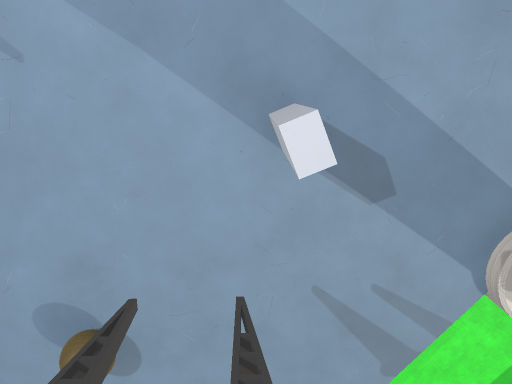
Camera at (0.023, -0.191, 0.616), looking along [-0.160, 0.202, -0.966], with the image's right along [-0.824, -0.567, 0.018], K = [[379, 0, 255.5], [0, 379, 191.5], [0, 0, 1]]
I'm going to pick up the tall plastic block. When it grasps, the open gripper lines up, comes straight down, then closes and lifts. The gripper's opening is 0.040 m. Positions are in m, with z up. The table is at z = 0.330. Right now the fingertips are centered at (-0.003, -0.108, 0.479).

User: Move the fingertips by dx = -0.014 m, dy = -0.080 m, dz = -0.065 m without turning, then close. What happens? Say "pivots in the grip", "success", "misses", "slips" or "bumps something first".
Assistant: success

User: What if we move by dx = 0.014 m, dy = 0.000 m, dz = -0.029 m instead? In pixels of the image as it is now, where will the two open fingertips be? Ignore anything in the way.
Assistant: (128, 255) and (213, 254)

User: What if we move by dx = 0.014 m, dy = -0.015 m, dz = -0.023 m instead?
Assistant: (142, 236) and (232, 234)

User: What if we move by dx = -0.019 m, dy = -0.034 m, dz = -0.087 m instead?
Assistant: (232, 201) and (297, 200)

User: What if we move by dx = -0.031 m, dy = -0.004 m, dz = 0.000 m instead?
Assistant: (208, 334) and (304, 332)

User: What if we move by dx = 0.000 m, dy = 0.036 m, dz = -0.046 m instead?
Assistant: (128, 306) and (202, 305)

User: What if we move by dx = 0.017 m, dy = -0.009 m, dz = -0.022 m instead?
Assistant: (127, 243) and (217, 241)

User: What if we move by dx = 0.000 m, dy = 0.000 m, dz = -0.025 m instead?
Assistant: (152, 274) and (238, 273)
